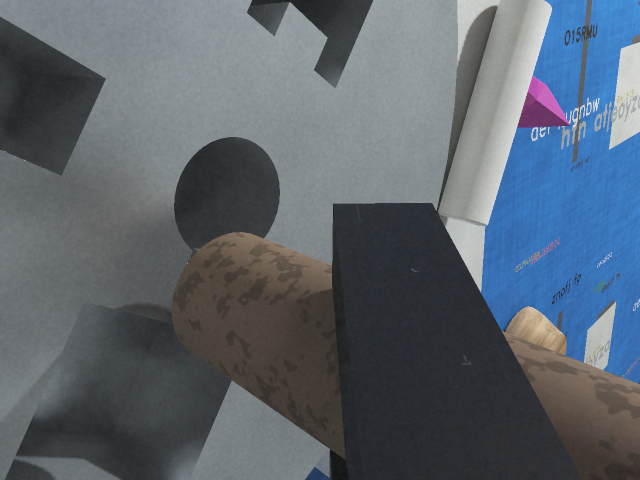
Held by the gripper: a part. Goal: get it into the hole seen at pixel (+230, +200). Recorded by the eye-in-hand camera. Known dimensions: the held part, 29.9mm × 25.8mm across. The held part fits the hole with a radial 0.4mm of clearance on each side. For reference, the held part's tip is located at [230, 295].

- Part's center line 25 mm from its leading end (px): [318, 343]
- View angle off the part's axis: 41.7°
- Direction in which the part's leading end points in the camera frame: [-0.70, -0.25, 0.67]
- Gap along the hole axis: 11.1 mm
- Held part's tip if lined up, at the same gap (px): [263, 211]
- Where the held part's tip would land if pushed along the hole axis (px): [200, 279]
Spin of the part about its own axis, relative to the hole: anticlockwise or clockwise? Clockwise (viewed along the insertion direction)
Anticlockwise
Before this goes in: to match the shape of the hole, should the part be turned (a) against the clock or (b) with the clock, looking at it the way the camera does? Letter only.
b
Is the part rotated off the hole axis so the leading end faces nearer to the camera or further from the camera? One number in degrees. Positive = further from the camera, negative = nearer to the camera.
-1.8
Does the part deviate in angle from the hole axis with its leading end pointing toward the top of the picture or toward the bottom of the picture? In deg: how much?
Up, 0.1°
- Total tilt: 1.8°
